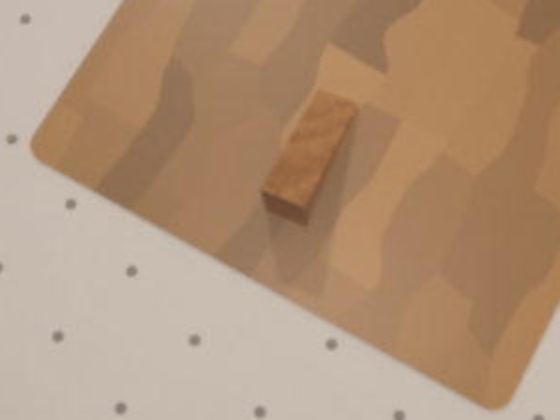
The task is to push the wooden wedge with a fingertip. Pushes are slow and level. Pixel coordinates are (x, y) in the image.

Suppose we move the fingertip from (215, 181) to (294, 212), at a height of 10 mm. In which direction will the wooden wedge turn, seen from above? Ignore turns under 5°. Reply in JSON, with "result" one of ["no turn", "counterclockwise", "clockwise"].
{"result": "counterclockwise"}
